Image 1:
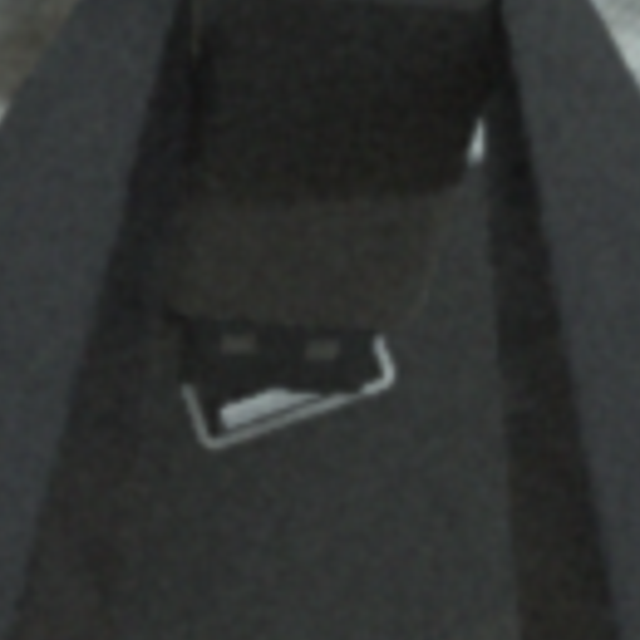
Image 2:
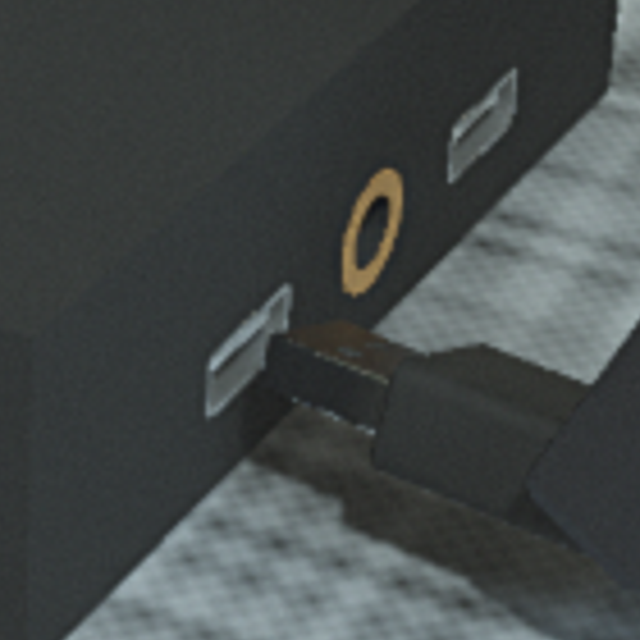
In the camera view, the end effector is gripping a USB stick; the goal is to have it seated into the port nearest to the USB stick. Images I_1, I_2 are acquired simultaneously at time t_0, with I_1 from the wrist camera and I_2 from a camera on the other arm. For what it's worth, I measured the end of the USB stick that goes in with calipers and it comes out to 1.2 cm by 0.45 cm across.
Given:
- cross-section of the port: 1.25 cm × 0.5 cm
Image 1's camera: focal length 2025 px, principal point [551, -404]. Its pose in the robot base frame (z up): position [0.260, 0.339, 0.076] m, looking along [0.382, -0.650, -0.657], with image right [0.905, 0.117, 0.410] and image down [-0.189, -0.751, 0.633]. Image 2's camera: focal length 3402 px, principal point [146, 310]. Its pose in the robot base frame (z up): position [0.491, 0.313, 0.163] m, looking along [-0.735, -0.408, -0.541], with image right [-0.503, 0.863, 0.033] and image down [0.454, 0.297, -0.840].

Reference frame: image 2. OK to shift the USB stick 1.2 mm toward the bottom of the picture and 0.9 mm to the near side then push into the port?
Not yet. Tilt the USB stick's rear end 3° toward the top of the picture and 5° to the far side, pivoting on its tip. Turn it 22° counterclockwise, as seen from its rear end. Then make that move, and push it straight in.
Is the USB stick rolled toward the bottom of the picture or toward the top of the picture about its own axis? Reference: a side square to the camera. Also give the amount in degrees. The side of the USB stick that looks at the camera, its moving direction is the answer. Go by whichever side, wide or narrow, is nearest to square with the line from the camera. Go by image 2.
16° down
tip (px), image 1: [271, 361]
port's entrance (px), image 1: [288, 376]
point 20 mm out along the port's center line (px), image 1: [298, 213]
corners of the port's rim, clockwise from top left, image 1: [187, 375], [362, 315], [387, 378], [209, 442]
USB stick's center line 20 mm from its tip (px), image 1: [312, 185]
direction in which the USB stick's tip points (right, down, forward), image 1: [-0.21, 0.76, 0.62]
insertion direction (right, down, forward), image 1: [-0.12, 0.75, 0.65]
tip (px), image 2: [298, 351]
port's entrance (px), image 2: [248, 350]
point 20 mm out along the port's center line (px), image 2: [471, 427]
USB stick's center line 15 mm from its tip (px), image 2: [457, 415]
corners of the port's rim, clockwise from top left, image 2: [211, 360], [286, 290], [283, 340], [209, 412]
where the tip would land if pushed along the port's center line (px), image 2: [257, 337]
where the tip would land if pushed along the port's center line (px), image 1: [270, 390]
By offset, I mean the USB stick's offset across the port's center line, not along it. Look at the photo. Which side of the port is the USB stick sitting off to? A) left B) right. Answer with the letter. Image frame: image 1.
A
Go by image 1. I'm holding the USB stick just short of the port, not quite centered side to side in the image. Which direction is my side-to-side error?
Leftward.
